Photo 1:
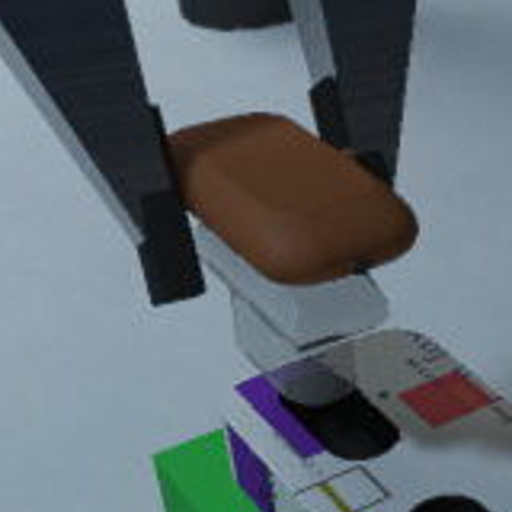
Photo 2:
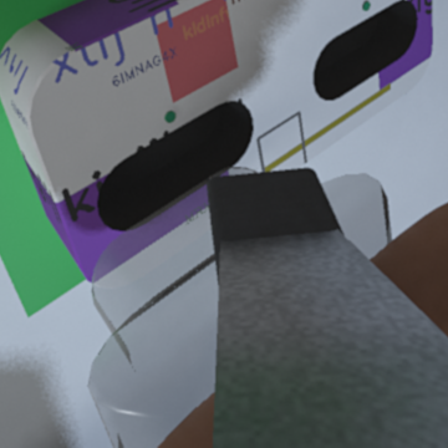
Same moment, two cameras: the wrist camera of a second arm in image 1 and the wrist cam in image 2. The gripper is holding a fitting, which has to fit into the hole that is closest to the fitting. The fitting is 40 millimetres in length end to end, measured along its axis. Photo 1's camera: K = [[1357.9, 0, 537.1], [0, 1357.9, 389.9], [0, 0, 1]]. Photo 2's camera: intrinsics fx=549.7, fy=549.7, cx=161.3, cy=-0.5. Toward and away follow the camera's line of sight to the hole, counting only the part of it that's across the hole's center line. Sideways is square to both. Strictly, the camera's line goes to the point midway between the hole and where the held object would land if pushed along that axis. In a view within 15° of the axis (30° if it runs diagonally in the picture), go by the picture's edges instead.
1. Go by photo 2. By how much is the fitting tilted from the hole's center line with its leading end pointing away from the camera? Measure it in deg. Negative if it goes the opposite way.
2
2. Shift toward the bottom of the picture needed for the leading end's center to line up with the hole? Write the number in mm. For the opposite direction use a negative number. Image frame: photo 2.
-7.9
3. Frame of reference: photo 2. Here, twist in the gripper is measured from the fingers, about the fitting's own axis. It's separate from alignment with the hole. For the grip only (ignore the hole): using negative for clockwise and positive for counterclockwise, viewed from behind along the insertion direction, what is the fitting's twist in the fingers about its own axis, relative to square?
8°
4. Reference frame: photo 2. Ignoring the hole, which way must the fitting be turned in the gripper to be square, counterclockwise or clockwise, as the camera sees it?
It must be turned clockwise in the gripper.
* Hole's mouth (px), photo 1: [337, 414]
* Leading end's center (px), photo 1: [295, 363]
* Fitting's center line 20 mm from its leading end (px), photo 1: [285, 266]
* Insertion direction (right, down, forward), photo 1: [0.02, 0.82, 0.57]
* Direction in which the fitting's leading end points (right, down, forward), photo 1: [-0.01, 0.84, 0.55]
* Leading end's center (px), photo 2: [181, 235]
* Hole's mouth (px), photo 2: [181, 164]
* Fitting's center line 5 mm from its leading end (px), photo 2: [199, 254]
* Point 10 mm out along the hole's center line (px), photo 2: [218, 195]
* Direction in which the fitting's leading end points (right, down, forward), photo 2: [-0.51, -0.19, 0.84]
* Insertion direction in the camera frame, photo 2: [-0.52, -0.23, 0.82]
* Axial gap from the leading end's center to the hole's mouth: 8.9 mm
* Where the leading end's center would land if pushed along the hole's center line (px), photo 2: [150, 203]
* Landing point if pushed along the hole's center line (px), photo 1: [301, 403]
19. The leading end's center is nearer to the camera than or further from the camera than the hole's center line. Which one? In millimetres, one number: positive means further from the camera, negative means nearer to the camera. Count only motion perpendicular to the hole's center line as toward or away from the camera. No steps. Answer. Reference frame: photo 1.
5.0
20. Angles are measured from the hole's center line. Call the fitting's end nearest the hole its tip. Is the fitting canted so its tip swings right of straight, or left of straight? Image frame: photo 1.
Left
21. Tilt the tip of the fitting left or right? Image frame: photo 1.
Right
